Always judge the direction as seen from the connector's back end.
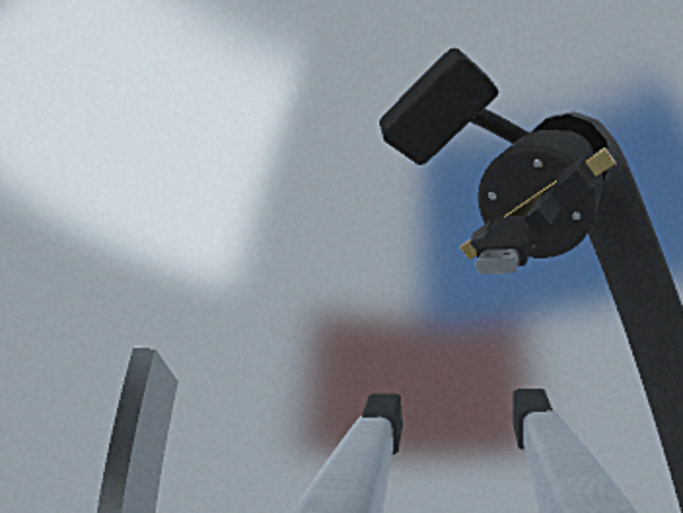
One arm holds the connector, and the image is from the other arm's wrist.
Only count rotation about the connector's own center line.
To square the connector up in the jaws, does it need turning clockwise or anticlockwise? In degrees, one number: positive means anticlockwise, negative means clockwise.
-30.8
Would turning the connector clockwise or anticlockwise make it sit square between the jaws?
clockwise
